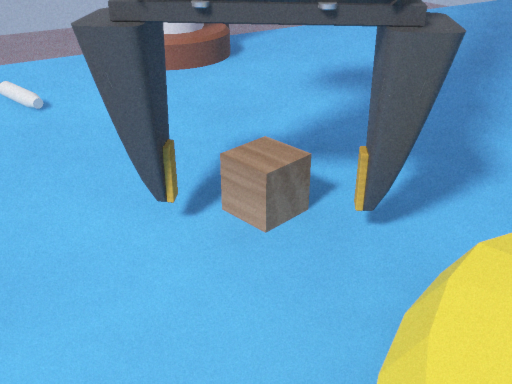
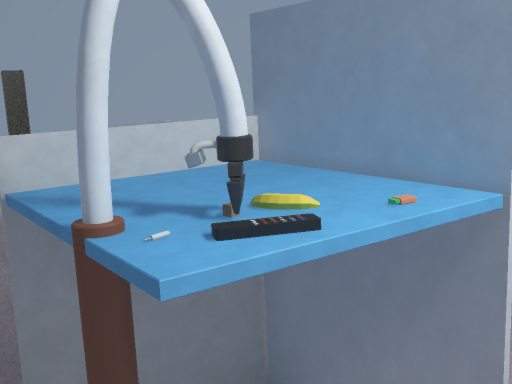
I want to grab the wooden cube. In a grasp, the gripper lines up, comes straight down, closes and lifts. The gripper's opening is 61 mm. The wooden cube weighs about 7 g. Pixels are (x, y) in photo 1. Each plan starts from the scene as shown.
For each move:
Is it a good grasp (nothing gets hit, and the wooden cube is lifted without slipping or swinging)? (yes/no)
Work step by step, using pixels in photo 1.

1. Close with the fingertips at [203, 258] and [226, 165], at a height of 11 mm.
Way in: clear.
The fingers overlap it by 12 mm from their tips.
They only catch its edge, so the first finger pushes it aside.
Answer: no

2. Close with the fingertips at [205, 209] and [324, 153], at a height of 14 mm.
Way in: clear.
The fingers overlap it by 9 mm from their tips.
Width at the pads: 22 mm
Once gripped, the pads press on it head-on.
Weight: about 7 g
Center of mass: [265, 182], 3 mm horizontally from the middle of where it's gripped
The pads can hold that.
Answer: yes

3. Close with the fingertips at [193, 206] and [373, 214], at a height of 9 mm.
Way in: clear.
The fingers overlap it by 14 mm from their tips.
They only catch its edge, so the first finger pushes it aside.
Answer: no

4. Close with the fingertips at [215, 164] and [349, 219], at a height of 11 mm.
Way in: clear.
The fingers overlap it by 12 mm from their tips.
Width at the pads: 21 mm
Once gripped, the pads press on it head-on.
Weight: about 7 g
Center of mass: [265, 182], 1 mm horizontally from the middle of where it's gripped
The pads can hold that.
Answer: yes

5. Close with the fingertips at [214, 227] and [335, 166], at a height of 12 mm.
Way in: clear.
The fingers overlap it by 11 mm from their tips.
Width at the pads: 22 mm
Once gripped, the pads press on it head-on.
Weight: about 7 g
Center of mass: [265, 182], 10 mm horizontally from the middle of where it's gripped
The pads can hold that.
Answer: yes

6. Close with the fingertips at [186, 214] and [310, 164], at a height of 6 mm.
Way in: clear.
The fingers overlap it by 17 mm from their tips.
Width at the pads: 22 mm
Once gripped, the pads press on it head-on.
Weight: about 7 g
Center of mass: [265, 182], 9 mm horizontally from the middle of where it's gripped
The pads can hold that.
Answer: yes
